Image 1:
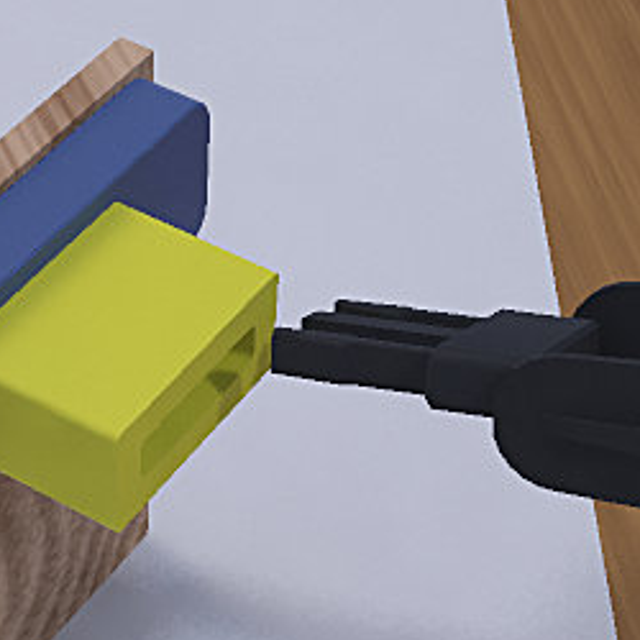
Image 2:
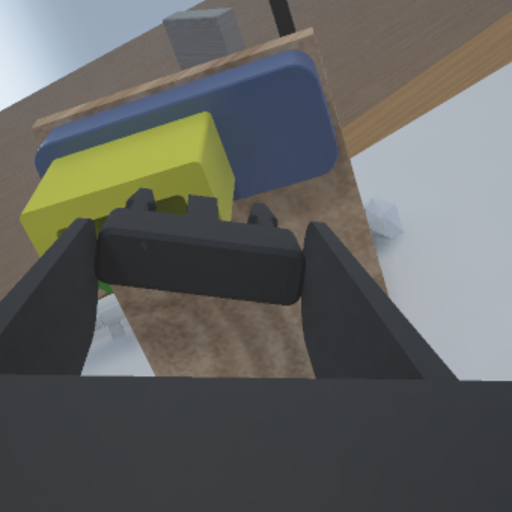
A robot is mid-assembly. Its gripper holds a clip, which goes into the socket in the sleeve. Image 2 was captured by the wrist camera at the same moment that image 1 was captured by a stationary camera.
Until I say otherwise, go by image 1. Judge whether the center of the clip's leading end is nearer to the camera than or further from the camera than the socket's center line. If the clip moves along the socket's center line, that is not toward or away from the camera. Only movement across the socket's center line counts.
Further
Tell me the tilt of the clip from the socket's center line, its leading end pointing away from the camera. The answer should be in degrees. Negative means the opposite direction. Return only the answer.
3.2
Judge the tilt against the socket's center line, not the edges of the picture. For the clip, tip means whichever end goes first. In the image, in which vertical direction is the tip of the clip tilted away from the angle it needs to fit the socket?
Down
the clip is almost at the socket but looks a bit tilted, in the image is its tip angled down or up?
its tip is angled down.
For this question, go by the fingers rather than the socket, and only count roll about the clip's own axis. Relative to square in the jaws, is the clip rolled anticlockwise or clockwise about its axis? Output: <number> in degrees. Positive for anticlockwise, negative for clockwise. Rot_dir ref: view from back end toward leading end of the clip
-6.5
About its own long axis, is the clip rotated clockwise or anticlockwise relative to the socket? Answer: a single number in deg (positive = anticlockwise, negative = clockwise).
-26.9
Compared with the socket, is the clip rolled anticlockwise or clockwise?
Clockwise
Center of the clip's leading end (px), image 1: x=306, y=335
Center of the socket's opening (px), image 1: x=199, y=400
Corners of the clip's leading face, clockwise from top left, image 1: x=272, y=329, x=341, y=298, x=338, y=339, x=270, y=373
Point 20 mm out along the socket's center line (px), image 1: x=300, y=449
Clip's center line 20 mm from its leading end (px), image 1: x=416, y=350
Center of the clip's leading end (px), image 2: x=200, y=211
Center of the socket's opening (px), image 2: x=123, y=227
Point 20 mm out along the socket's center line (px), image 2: x=109, y=270
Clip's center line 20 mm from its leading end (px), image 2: x=200, y=232
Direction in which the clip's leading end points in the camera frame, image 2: [-0.01, -0.30, 0.96]
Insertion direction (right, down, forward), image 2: [0.07, -0.53, 0.84]
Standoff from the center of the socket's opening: 7.6 mm
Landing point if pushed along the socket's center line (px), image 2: x=203, y=196
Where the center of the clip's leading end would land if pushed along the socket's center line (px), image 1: x=269, y=317
